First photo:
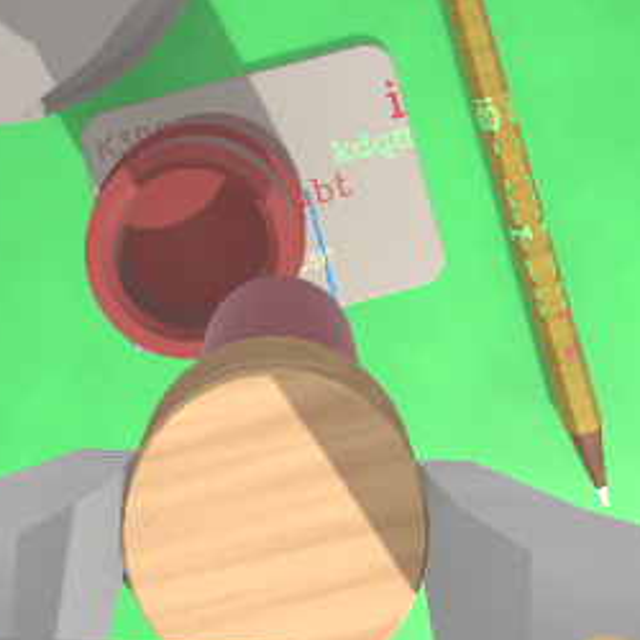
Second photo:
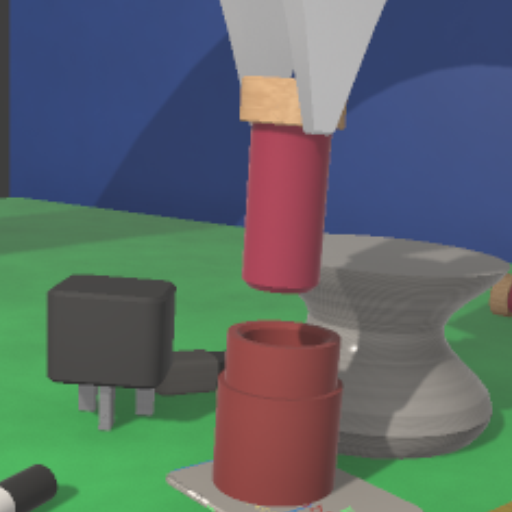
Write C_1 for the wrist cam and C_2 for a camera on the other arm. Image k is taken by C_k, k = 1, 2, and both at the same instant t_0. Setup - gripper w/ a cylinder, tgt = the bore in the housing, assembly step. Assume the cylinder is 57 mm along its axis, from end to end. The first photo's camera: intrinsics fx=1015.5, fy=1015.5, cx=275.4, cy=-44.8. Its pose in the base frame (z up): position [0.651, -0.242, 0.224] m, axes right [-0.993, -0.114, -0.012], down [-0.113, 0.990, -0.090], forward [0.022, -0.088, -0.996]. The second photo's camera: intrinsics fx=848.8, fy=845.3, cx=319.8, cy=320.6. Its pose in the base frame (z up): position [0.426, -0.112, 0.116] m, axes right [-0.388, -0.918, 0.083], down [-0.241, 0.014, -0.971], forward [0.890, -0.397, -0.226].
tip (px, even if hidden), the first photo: (279, 348)
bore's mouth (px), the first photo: (190, 250)
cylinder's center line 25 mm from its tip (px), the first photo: (277, 408)
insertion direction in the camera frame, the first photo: [0.01, 0.09, 1.00]
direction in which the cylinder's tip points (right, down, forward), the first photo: [0.01, 0.09, 1.00]
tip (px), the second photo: (280, 287)
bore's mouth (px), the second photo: (284, 333)
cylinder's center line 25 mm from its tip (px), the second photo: (286, 199)
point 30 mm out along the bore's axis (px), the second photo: (291, 238)
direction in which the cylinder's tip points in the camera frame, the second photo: [-0.08, 0.97, 0.23]
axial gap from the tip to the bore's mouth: 18.3 mm
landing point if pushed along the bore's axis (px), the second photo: (275, 348)
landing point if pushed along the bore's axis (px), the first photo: (280, 315)
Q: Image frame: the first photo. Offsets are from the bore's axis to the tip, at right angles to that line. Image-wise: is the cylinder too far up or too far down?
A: Too far down
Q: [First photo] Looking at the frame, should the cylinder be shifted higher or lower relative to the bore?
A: Higher
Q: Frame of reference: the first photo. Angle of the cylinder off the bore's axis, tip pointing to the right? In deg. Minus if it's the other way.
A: 0.0
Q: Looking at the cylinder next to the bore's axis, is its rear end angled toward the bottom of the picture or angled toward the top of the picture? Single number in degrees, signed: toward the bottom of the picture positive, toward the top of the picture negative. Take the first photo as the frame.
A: 0.0
